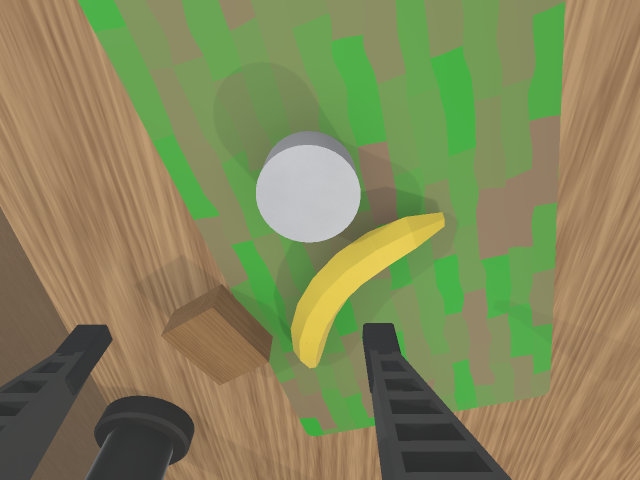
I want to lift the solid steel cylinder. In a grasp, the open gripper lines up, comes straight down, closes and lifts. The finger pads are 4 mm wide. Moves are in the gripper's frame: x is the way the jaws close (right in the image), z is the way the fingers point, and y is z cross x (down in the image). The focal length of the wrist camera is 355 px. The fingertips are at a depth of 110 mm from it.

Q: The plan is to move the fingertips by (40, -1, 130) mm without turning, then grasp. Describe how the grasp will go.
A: A finger hits the solid steel cylinder on the way in.
